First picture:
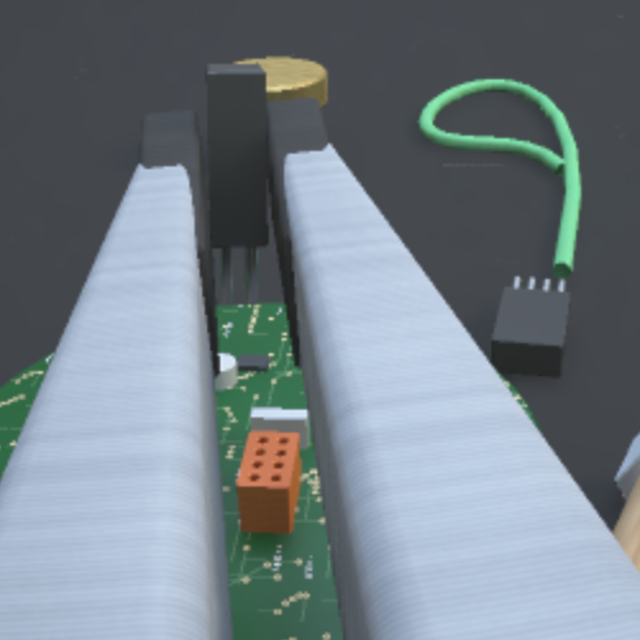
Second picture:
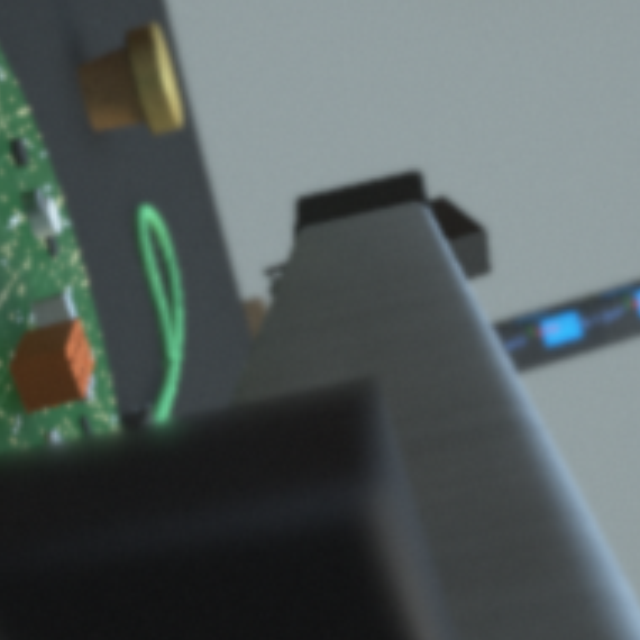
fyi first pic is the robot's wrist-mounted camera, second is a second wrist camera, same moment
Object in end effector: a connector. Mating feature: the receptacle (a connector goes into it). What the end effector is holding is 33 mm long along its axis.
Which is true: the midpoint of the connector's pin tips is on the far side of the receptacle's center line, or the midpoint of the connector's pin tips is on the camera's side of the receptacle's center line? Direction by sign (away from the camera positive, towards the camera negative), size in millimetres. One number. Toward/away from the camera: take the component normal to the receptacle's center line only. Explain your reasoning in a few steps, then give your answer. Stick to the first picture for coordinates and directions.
The first picture: tip at [239, 292], receptacle at [268, 458]
The second picture: tip at [276, 297], receptacle at [80, 356]
Let g be the gap along the axis, d the offset away from the first picture's camera, and s the offset to the right in the first picture
s ≈ -2.9 mm
In the first picture it looks 24.6 mm out along the axis: 0.81 g + 0.59 d + 0.01 s = 24.6
In the second picture it looks 31.2 mm out along the axis: 0.98 g + 0.19 d + 0.11 s = 31.2
Solving: g = 32.8 mm, d = -3.3 mm
=> -3.3
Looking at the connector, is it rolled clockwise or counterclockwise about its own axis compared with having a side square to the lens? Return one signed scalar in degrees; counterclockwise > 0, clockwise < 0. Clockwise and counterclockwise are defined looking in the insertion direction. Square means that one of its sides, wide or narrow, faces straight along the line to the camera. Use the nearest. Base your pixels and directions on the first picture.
2
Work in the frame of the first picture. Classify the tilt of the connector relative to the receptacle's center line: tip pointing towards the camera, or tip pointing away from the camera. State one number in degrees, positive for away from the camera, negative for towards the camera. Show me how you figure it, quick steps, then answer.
If it were straight, the connector would be seen about 63° from end-on
It's seen about 74° from end-on
Its back end leans 74 - 63 = 11° away from the camera, so its tip points towards the camera
=> -11
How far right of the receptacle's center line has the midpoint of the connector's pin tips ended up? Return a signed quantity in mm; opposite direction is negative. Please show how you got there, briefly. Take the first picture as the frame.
Tip at [239, 292], receptacle at [268, 458]
Gap along the axis ≈ 33.1 mm
Pushed straight in, it lands at [251, 473]
Its miss has a component of 17.8 px left
Scale that way ≈ 6.13 px/mm
Offset = 17.8 / 6.13 = 2.9 mm
=> -2.9
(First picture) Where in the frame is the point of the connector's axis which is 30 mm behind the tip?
[235, 89]
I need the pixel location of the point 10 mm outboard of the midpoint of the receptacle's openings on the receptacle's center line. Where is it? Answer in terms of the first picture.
[265, 408]
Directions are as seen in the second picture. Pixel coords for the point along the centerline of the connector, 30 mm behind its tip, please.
[451, 238]
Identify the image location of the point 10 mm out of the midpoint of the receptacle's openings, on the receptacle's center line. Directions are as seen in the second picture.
[139, 339]
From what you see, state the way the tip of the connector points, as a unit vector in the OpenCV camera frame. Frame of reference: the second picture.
[-0.90, 0.31, -0.31]
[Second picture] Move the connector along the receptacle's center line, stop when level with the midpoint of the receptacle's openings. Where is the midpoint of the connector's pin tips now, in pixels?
[73, 353]
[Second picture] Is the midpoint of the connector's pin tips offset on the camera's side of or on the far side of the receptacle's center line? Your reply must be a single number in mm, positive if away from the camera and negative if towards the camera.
-4.7
